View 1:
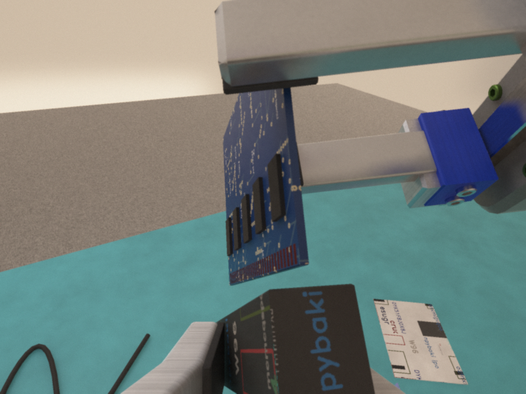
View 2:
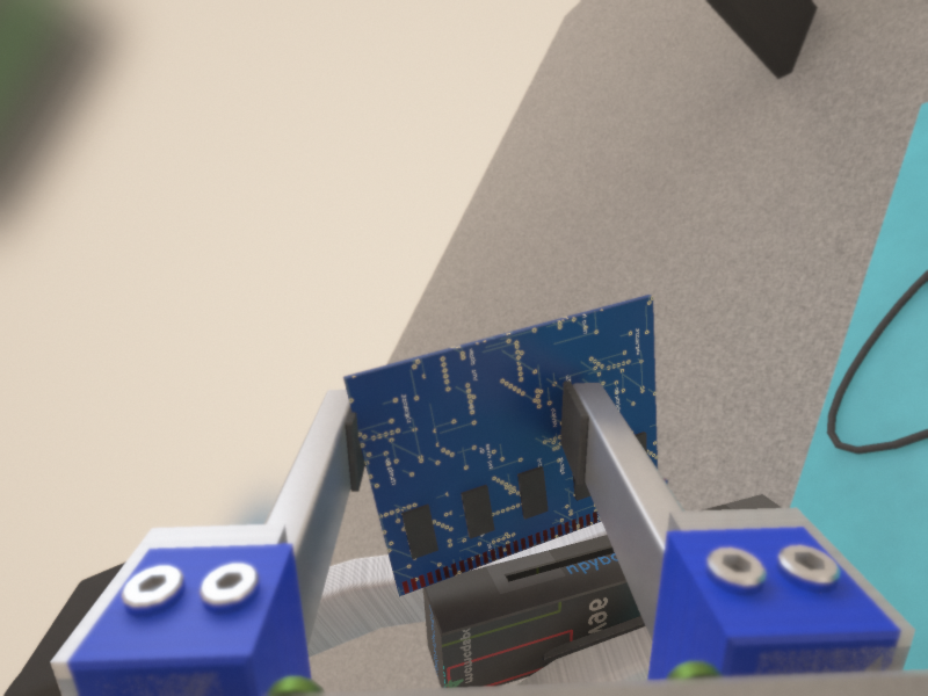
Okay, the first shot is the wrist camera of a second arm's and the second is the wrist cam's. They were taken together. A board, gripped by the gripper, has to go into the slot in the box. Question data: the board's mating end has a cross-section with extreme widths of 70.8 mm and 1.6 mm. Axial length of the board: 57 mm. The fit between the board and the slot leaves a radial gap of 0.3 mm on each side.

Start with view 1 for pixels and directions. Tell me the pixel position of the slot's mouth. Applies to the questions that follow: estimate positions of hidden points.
(243,314)
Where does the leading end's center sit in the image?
(255,278)
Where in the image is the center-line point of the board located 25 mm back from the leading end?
(249,188)
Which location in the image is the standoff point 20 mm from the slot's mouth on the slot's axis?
(239,254)
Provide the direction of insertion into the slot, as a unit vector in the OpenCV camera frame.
[0.10, 0.92, -0.37]
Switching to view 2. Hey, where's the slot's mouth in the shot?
(633,543)
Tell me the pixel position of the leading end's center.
(535,544)
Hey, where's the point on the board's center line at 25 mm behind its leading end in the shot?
(524,459)
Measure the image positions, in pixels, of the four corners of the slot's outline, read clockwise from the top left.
(509,573), (738,512), (743,516), (512,579)
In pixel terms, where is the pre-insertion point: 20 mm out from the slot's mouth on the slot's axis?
(638,478)
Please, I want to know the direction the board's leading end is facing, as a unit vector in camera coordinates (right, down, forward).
[0.15, 0.91, 0.38]
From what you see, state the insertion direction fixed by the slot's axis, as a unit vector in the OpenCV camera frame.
[0.04, 0.94, 0.35]
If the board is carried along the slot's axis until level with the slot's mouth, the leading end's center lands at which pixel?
(535,565)
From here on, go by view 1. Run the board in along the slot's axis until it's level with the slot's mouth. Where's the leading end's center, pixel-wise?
(257,305)
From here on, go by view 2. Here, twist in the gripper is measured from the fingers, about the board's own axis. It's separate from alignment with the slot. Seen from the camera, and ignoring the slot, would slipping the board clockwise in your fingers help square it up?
Yes
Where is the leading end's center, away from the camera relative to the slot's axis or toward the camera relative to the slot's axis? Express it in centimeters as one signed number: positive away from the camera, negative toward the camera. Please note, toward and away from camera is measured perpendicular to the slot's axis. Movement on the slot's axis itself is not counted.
-1.27
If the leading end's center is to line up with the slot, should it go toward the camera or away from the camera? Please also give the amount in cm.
1.27 cm away
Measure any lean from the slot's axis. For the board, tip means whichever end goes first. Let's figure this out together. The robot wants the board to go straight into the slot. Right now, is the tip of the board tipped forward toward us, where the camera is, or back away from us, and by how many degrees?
Back away from us, 3 degrees.
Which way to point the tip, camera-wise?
Toward the camera.
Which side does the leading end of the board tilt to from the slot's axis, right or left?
Right
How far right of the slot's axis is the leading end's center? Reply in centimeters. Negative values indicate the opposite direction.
-2.44
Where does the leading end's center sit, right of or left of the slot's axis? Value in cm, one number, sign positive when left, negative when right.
2.44
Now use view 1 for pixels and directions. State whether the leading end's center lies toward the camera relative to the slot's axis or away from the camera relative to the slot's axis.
Toward
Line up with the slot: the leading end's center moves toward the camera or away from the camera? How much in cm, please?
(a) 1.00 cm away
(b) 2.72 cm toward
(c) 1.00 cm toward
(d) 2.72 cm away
d
